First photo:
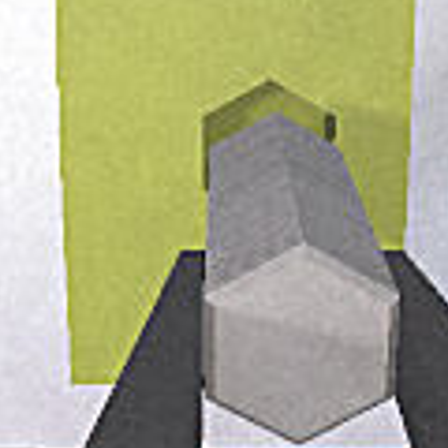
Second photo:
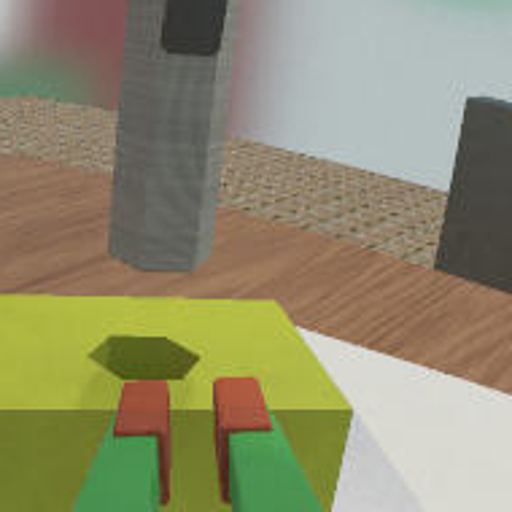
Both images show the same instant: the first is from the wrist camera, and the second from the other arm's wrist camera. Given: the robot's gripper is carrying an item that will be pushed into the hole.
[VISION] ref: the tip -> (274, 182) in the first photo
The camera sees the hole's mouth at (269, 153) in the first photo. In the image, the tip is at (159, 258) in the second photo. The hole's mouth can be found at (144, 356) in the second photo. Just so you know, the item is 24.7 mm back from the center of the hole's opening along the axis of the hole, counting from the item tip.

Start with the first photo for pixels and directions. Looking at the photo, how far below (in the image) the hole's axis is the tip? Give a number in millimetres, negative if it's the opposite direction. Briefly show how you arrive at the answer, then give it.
Tip at (274, 182), hole at (269, 153)
Gap along the axis ≈ 24.7 mm
Pushed straight in, it lands at (268, 145)
Its miss has a component of 7.6 px up in the image
Scale that way ≈ 5.27 px/mm
Offset = 7.6 / 5.27 = 1.4 mm
Answer: -1.4

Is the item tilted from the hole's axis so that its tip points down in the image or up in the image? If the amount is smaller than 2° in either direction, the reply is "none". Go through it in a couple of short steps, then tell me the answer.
Tip at (274, 182)
50 mm back along its center line: (292, 294)
If it were straight, that would be at (292, 294)
The difference has a component of 0.4 px down in the image
At about 7.73 px/mm, that's 0.4 / 7.73 = 0.1 mm
Its back end leans asin(0.1 / 50) = 0° that way
Answer: none
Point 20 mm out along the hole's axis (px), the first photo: (273, 182)
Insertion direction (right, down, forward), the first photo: [0.00, -0.34, 0.94]
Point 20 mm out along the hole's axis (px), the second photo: (151, 278)
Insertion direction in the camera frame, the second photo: [-0.10, 0.88, 0.47]
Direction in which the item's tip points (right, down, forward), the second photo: [-0.10, 0.88, 0.47]
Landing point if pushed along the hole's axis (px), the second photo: (150, 356)
